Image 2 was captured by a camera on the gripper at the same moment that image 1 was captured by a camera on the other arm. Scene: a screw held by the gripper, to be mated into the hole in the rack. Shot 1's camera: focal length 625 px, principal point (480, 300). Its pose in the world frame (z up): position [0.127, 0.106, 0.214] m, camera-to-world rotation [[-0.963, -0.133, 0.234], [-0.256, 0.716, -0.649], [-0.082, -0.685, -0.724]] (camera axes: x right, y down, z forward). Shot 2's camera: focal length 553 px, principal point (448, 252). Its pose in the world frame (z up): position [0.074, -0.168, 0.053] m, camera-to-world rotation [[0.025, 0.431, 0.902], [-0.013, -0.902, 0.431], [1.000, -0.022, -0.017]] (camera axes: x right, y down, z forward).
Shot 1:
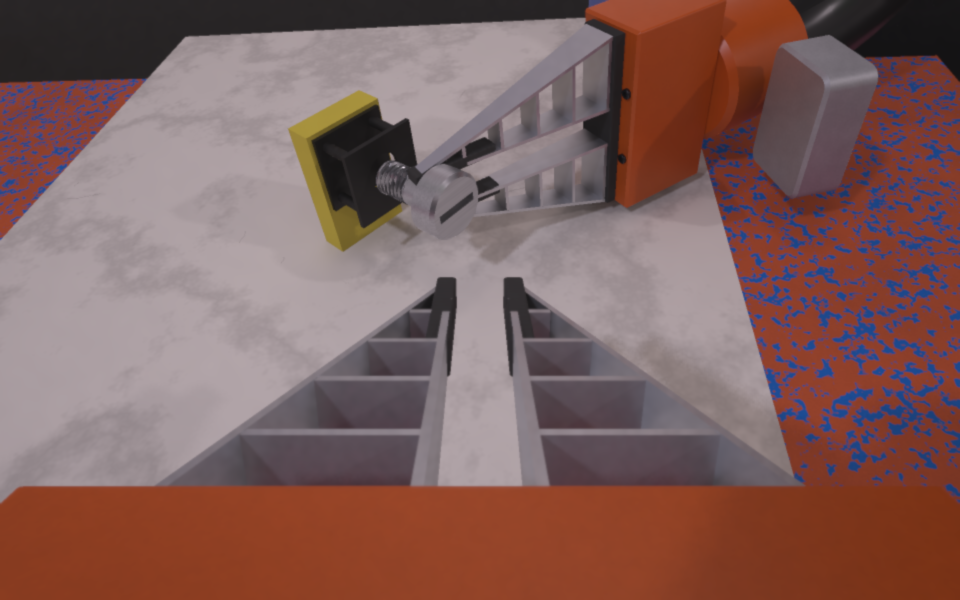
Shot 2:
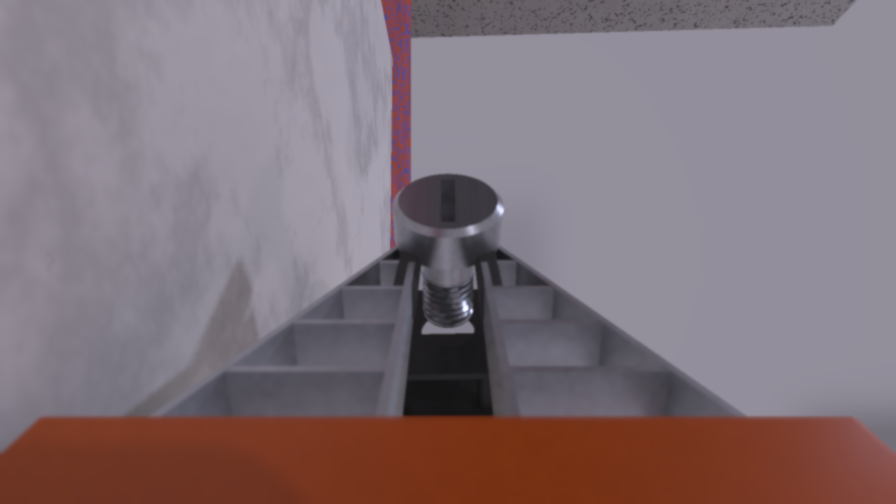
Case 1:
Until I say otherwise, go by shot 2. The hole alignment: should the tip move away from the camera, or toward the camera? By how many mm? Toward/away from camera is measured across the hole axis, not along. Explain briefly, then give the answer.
Shot 2: tip at (447, 311), hole at (447, 327)
Shot 1: tip at (388, 176), hole at (384, 170)
Let g be the gap along the axis, d the offset away from shot 2's camera, and s the offset to the right in shot 2
s ≈ 0.3 mm
In shot 2 it looks 5.0 mm out along the axis: 0.72 g + 0.7 d = 5.0
In shot 1 it looks 2.6 mm out along the axis: 0.72 g - 0.43 d - 0.54 s = 2.6
Solving: g = 5.0 mm, d = 2.0 mm
So: toward, 2.0 mm
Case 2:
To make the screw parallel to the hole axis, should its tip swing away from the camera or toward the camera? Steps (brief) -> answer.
If it were straight, the screw would be seen about 47° from end-on
It's seen about 45° from end-on
Its rear end leans 47 - 45 = 2° toward the camera, so its tip points away from the camera
So: toward
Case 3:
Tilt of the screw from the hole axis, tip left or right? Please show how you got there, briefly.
Tip at (447, 311)
30 mm back along its center line: (447, 236)
If it were straight, that would be at (445, 234)
The difference has a component of 2.8 px right
At about 3.49 px/mm, that's 2.8 / 3.49 = 0.8 mm
Its rear end leans asin(0.8 / 30) = 2° that way, so its tip points left
So: left
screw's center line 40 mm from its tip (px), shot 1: (452, 205)
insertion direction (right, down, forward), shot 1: [-0.73, -0.45, 0.51]
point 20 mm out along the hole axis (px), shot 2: (445, 279)
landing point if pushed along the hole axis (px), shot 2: (448, 322)
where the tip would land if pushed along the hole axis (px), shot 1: (381, 172)
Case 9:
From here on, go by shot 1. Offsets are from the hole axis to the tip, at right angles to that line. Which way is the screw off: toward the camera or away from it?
Toward the camera, 1.5 mm.
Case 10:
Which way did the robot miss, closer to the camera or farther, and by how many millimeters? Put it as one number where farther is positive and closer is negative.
-1.5 mm
